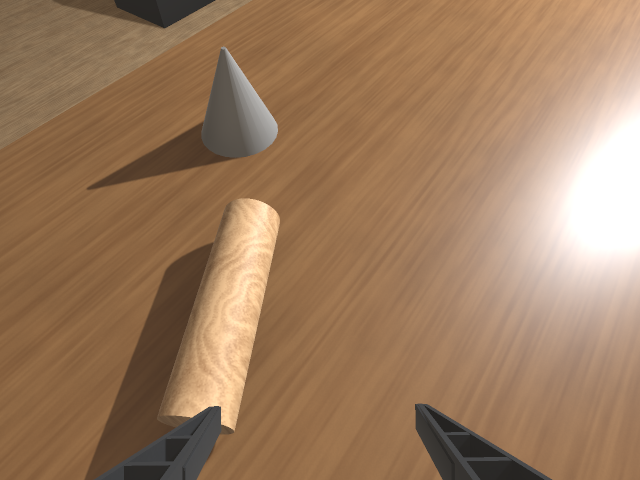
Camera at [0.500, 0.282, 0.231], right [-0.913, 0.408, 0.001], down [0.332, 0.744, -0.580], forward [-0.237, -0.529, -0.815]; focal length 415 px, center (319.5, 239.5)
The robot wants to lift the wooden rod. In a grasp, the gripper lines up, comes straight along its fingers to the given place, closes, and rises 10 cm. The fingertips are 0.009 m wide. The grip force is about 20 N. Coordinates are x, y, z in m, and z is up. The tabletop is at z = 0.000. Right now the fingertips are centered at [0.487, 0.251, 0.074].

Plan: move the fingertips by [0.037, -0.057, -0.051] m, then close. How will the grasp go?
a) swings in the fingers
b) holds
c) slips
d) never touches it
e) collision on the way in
b

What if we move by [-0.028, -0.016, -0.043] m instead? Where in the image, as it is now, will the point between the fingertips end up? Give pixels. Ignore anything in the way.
[359, 380]

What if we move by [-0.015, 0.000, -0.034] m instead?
[350, 420]

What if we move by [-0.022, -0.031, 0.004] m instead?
[336, 316]

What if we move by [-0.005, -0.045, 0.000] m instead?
[286, 307]
